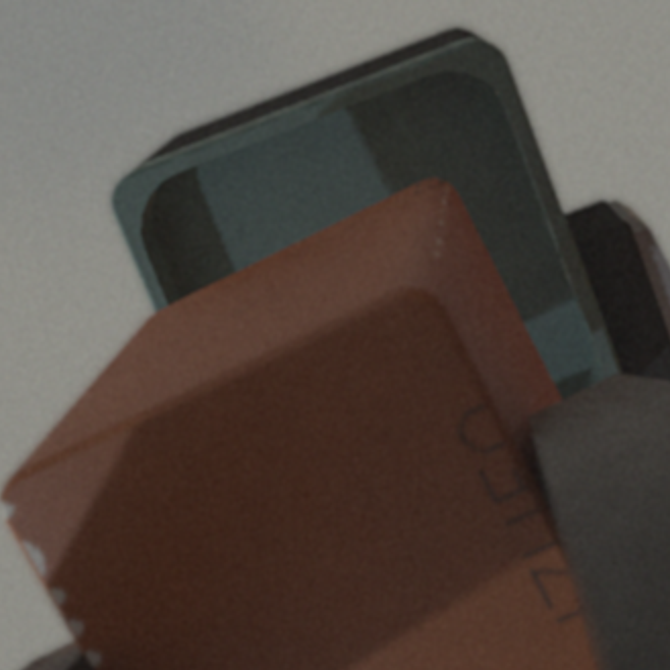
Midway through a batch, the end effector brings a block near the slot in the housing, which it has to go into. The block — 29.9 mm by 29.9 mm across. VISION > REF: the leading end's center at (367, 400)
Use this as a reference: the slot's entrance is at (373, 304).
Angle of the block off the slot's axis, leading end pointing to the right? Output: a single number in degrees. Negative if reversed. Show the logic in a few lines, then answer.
Leading end at (367, 400)
30 mm back along its center line: (333, 536)
If it were straight, that would be at (365, 525)
The difference has a component of 32.2 px to the left
At about 15.11 px/mm, that's 32.2 / 15.11 = 2.1 mm
Its rear end leans asin(2.1 / 30) = 4° that way, so its leading end points to the right
So: 4
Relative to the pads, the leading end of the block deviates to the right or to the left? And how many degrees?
5 deg right
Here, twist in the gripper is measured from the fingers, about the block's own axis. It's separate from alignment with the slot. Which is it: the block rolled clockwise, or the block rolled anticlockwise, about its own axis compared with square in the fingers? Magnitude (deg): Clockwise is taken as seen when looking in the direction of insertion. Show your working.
Across its leading end, its midline runs from (220, 469) to (520, 328)
Square in the fingers, that would run from (220, 469) to (520, 328)
So it's rolled about 0°
So: 0 deg
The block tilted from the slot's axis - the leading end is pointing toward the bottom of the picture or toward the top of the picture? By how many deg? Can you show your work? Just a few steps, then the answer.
Leading end at (367, 400)
30 mm back along its center line: (333, 536)
If it were straight, that would be at (365, 525)
The difference has a component of 11.9 px toward the bottom of the picture
At about 14.35 px/mm, that's 11.9 / 14.35 = 0.8 mm
Its rear end leans asin(0.8 / 30) = 2° that way, so its leading end points toward the top of the picture
So: 2 deg up
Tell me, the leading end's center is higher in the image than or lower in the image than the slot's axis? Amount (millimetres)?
4.5 mm lower
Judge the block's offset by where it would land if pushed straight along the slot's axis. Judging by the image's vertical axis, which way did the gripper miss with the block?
Down
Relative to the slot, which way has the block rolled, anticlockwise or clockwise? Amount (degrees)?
6 deg anticlockwise
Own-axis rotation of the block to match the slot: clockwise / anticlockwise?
Clockwise
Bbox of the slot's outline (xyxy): [121, 52, 619, 539]
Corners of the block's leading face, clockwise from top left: (140, 324), (443, 175), (595, 476), (296, 609)
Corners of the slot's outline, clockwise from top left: (121, 194), (487, 52), (619, 411), (266, 539)
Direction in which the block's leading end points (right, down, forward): [0.09, -0.21, 0.97]
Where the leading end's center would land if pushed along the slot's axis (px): (368, 349)
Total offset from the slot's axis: 4.5 mm
